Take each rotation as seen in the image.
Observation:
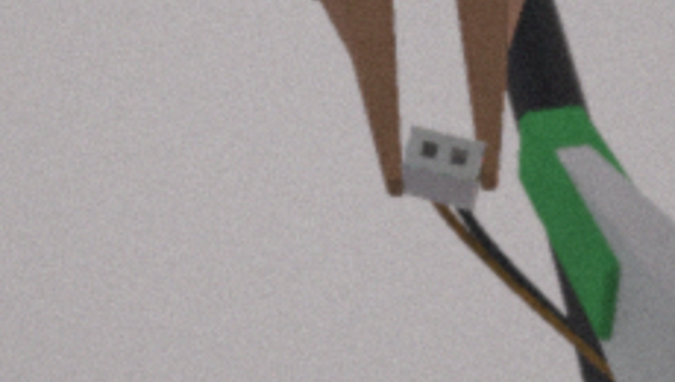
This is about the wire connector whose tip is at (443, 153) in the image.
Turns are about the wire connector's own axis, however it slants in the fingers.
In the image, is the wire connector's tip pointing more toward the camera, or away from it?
toward
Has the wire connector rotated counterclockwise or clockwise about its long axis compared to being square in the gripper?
clockwise
